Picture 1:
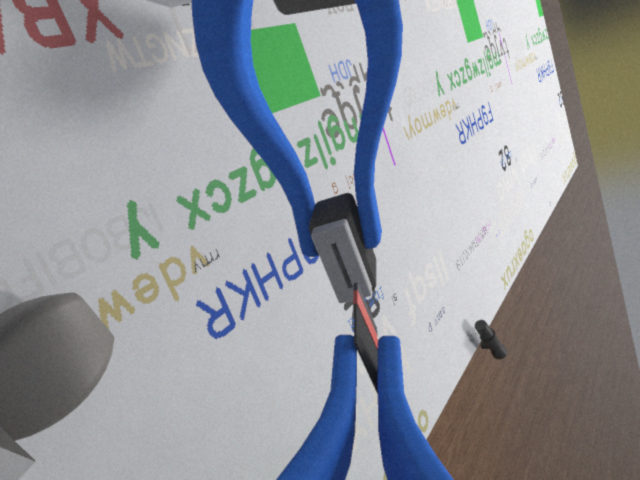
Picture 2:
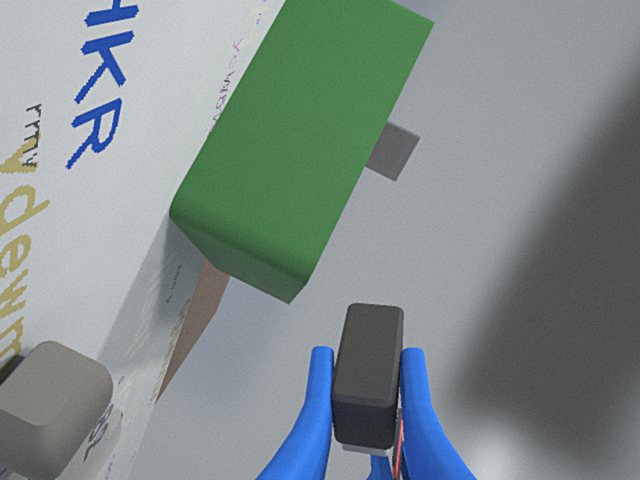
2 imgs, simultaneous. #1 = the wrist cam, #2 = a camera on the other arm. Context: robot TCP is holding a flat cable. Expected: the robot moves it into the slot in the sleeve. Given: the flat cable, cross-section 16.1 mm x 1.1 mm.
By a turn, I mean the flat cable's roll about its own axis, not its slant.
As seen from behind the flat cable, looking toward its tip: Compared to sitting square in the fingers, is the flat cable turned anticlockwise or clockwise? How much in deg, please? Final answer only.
20 degrees anticlockwise

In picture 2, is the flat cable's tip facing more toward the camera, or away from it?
Toward

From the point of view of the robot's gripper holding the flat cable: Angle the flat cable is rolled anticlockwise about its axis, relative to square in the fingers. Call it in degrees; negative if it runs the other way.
20

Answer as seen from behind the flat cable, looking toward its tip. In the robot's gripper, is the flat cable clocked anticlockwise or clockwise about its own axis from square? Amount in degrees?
20 degrees anticlockwise
